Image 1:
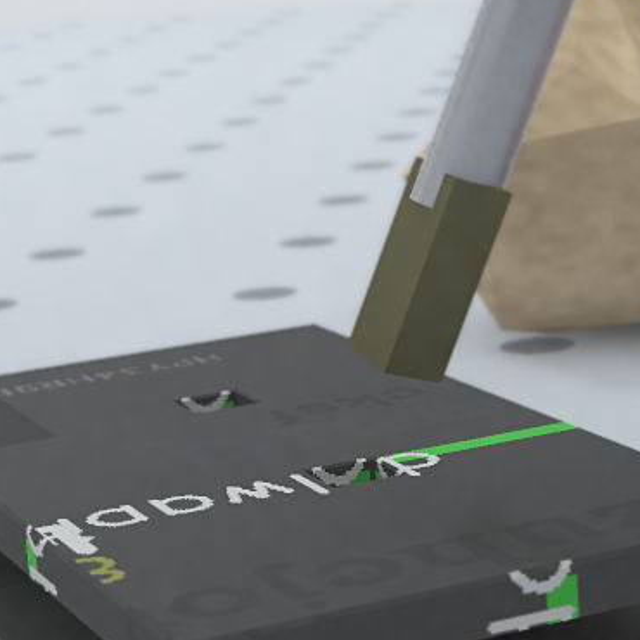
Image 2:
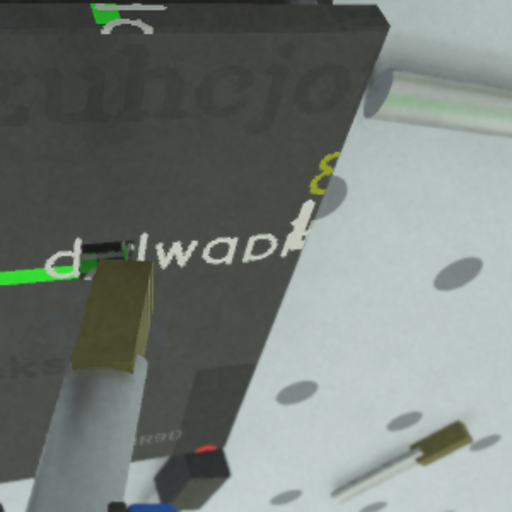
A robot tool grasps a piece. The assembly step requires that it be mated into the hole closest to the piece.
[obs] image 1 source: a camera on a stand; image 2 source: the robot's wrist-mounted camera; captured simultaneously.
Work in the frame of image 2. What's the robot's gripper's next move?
Swing the piece's back end 18° right and 16° away from the camera, pivoting on its tip. Twist it 8° clockwise, as seen from its back end. Move the piece 2.0 mm left and 9.1 mm away from the camera. Then guide it straight in.
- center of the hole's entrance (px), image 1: (354, 471)
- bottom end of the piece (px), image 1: (393, 364)
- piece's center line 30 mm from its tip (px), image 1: (521, 21)
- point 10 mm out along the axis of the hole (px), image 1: (346, 361)
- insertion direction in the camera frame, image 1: [0.07, 0.96, 0.27]
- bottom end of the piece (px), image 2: (127, 280)
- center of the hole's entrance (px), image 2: (105, 260)
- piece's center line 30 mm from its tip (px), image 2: (79, 487)
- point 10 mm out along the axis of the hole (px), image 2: (121, 319)
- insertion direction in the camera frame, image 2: [-0.25, -0.81, 0.53]
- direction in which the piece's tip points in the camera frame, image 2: [0.08, -0.68, 0.73]
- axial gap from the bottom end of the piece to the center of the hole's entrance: 11.3 mm
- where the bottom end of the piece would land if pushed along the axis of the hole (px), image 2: (108, 210)
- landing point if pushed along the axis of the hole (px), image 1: (402, 494)
